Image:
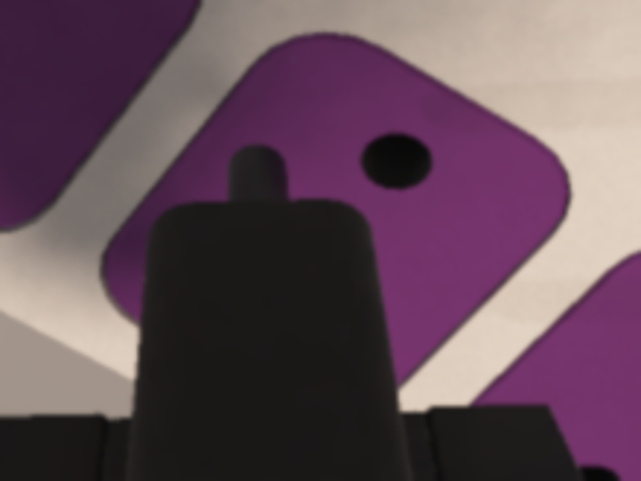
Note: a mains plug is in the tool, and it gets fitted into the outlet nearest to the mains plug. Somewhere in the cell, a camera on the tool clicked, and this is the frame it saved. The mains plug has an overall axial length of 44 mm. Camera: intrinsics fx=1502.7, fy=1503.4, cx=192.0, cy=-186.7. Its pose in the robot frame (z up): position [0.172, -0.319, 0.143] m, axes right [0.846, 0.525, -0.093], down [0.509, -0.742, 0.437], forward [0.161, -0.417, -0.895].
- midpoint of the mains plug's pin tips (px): (261, 278)
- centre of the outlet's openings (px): (327, 238)
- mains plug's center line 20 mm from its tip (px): (268, 471)
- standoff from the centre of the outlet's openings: 8.2 mm
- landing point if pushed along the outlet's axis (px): (266, 205)
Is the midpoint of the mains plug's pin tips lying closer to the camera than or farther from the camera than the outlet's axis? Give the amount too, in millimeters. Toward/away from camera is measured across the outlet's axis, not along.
closer, 3.0 mm
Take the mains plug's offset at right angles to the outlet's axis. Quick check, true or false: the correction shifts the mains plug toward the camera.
False
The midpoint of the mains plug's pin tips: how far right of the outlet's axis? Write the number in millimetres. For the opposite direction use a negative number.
-5.0
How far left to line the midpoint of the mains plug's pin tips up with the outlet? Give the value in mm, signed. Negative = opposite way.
-5.0
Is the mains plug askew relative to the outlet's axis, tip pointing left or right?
left
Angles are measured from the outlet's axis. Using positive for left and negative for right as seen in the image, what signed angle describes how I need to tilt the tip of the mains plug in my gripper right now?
-4°
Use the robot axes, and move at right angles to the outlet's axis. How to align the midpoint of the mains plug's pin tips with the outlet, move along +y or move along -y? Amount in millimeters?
+y, 0.1 mm
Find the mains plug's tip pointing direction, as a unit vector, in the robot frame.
[0.02, -0.16, -0.99]
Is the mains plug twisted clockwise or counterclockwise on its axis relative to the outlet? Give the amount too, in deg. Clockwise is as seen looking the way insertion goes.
counterclockwise, 35°
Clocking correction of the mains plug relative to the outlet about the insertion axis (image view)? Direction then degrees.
CW 35 deg
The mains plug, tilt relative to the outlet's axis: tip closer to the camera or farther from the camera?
farther
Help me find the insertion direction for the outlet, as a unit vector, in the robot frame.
[0.00, 0.00, -1.00]
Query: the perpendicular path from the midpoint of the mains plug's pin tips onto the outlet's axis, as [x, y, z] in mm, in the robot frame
[5.8, 0.1, 0.0]
